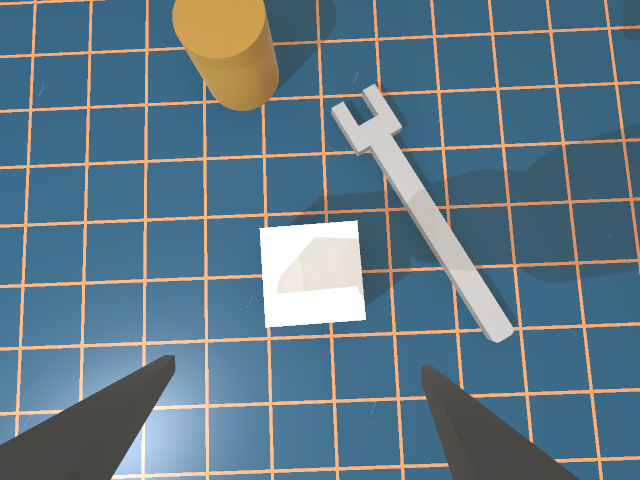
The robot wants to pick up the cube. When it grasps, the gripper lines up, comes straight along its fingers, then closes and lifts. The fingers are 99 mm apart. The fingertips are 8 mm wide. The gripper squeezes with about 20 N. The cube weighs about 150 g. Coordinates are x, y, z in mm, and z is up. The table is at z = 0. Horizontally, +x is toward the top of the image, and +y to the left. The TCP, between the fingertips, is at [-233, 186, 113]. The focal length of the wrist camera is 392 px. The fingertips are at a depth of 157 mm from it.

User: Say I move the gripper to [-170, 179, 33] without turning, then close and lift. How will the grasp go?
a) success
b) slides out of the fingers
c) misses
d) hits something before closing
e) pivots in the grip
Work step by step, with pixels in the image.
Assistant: Open fingertips: [238, 232] and [397, 238]
Their height above the table: 33 mm
Way in: clear.
The fingers overlap it by 26 mm from their tips.
Width at the pads: 55 mm
Once gripped, the pads press on it head-on.
Weight: about 150 g
Center of mass: [313, 274]
The pads can hold that.
Answer: a

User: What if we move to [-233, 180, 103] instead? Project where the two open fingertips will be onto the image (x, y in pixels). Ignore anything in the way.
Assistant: [196, 357] and [427, 367]

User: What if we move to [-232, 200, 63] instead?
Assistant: [184, 341] and [370, 349]

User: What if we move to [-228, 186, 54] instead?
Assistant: [216, 331] and [395, 338]

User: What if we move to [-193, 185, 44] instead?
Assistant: [223, 270] and [391, 276]
